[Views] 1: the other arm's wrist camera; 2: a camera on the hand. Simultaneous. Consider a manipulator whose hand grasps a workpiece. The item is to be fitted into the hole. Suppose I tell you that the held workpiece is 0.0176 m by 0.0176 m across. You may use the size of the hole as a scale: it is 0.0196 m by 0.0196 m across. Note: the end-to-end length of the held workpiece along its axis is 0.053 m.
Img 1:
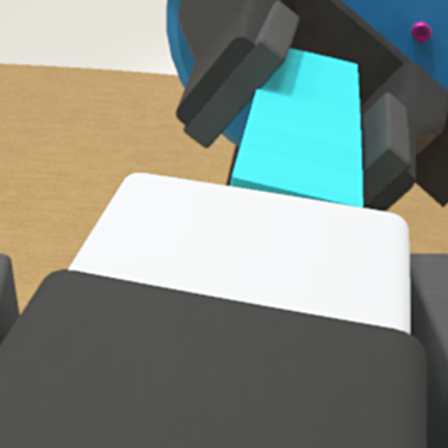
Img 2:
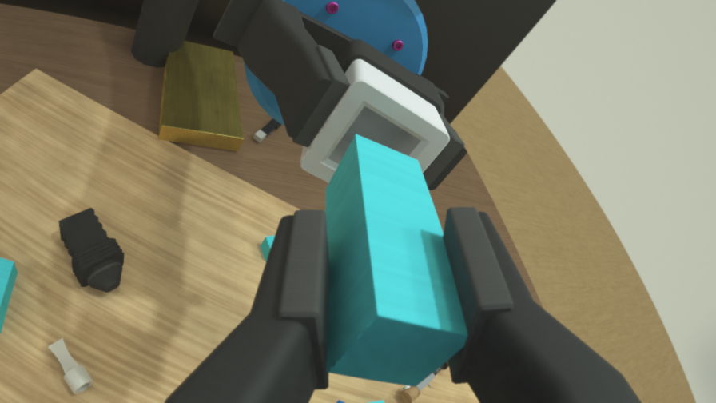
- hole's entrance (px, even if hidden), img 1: (252, 304)
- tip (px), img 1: (283, 244)
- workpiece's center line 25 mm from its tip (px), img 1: (295, 158)
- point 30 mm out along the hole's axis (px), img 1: (284, 182)
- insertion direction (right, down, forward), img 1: [-0.28, 0.56, -0.78]
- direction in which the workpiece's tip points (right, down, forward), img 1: [-0.24, 0.57, -0.79]
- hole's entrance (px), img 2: (374, 151)
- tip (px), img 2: (371, 174)
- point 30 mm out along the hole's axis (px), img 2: (382, 216)
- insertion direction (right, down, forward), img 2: [-0.02, -0.58, 0.81]
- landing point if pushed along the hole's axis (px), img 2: (368, 149)
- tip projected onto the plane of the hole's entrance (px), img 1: (267, 307)
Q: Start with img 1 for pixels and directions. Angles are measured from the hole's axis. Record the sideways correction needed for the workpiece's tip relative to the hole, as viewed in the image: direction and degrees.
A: Left, 3°
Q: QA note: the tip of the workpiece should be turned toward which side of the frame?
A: Left
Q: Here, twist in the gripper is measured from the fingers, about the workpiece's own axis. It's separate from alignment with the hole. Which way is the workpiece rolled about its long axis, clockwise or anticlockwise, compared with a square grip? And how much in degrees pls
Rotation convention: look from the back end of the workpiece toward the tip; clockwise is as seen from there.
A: 27° clockwise
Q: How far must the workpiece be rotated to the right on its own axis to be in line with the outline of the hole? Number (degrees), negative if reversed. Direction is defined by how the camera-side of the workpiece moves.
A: -7
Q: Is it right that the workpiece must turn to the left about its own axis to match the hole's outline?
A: yes
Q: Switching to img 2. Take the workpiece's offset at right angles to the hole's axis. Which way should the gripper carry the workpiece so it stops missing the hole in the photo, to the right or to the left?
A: It should carry it to the right.
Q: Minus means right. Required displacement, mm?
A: -2 mm
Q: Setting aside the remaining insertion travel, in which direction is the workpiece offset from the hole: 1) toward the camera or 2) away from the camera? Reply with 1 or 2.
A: 1
